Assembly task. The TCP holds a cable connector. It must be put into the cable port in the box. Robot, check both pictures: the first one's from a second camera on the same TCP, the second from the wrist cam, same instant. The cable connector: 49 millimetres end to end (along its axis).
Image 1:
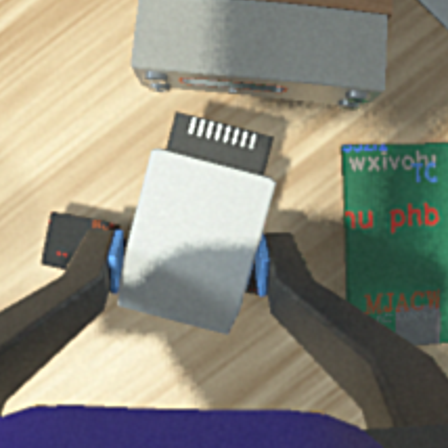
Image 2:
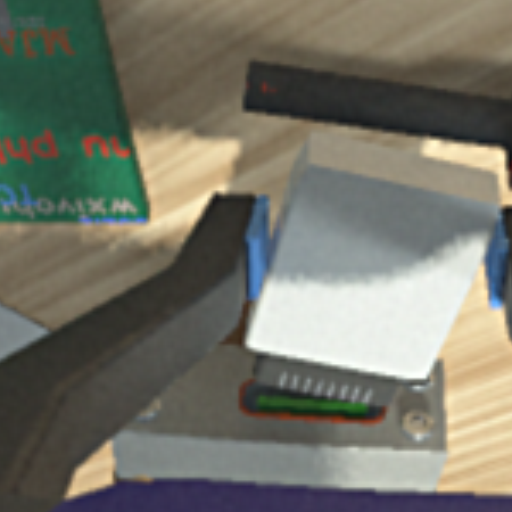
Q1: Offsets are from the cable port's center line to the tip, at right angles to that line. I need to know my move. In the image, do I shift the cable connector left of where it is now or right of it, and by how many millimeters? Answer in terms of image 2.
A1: Left of it, 1.3 mm
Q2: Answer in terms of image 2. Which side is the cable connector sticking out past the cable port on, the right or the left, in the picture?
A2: right
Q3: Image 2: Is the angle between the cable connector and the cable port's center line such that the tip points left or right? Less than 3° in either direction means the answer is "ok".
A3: Left
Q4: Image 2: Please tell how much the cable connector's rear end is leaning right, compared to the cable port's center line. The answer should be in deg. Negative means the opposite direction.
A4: 9
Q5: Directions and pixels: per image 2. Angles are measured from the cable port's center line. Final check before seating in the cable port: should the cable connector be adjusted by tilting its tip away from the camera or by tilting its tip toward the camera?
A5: It should be adjusted by tilting its tip 9° away from the camera.
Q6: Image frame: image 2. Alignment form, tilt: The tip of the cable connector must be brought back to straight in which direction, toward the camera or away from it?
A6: The tip must be brought back 9° away from the camera.
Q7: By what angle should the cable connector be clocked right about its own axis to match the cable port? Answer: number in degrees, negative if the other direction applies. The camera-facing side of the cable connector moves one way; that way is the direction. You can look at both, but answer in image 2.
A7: 2
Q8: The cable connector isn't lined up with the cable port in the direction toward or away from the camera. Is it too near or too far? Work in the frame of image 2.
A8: Too near
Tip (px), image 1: [224, 123]
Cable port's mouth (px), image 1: [233, 84]
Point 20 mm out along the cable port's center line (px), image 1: [225, 166]
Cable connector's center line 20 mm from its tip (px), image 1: [203, 205]
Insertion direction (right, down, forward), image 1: [0.10, -0.99, 0.07]
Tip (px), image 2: [322, 383]
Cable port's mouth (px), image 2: [312, 401]
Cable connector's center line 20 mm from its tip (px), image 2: [353, 305]
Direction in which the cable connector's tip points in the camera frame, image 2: [-0.26, 0.78, 0.57]
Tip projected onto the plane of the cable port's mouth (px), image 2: [318, 413]
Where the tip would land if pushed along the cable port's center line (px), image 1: [228, 82]
